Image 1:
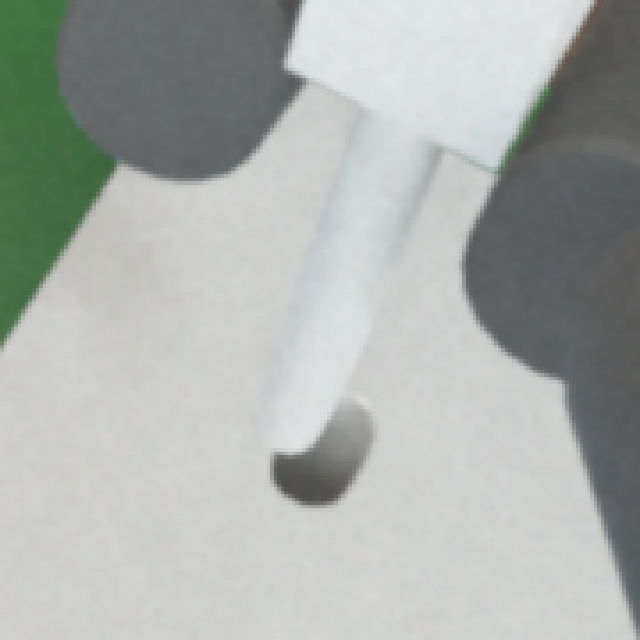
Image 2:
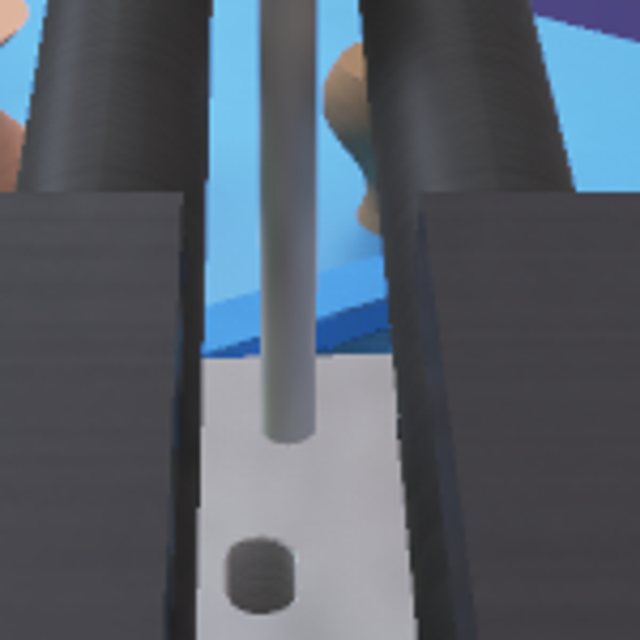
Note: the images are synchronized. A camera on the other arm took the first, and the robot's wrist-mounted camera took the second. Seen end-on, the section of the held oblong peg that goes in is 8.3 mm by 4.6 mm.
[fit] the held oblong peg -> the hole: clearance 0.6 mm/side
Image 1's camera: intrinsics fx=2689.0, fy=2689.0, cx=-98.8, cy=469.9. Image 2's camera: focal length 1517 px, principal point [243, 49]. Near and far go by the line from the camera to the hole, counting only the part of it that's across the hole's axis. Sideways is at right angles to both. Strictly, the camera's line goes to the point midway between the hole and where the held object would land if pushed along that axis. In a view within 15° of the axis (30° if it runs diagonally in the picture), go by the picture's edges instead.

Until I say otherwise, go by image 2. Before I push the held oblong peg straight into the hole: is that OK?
Not yet. Shift the held oblong peg 2.5 mm to the left and 4.5 mm nearer to the camera. Then slide it straight in.

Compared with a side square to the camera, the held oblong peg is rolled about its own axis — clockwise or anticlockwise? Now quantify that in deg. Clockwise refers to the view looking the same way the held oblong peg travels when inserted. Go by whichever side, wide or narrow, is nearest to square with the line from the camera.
anticlockwise, 1°

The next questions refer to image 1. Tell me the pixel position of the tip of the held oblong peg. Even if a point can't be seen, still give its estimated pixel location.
[297, 402]

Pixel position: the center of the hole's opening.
[323, 447]

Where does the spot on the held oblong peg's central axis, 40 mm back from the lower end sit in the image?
[429, 61]

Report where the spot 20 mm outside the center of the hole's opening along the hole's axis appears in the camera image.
[389, 308]

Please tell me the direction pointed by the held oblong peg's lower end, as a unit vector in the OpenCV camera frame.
[-0.04, 0.42, 0.91]

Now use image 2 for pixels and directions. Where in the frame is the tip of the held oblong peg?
[287, 421]

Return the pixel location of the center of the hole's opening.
[261, 573]

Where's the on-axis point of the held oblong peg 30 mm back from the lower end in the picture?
[287, 85]

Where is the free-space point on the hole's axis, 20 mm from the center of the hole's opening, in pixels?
[256, 366]

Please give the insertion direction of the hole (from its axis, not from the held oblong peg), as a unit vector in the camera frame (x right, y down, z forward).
[0.03, 0.94, 0.33]

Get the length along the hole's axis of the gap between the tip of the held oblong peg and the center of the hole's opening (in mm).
11.9 mm

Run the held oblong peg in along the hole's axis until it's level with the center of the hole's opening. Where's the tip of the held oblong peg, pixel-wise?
[289, 539]

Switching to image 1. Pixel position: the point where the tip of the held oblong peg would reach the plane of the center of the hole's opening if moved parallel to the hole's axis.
[263, 480]

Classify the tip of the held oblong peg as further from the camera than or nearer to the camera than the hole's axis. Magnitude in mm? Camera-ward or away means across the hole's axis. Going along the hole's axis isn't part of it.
nearer, 4.3 mm

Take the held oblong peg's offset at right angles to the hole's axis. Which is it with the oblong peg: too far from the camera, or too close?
Too close to the camera, 4.3 mm.
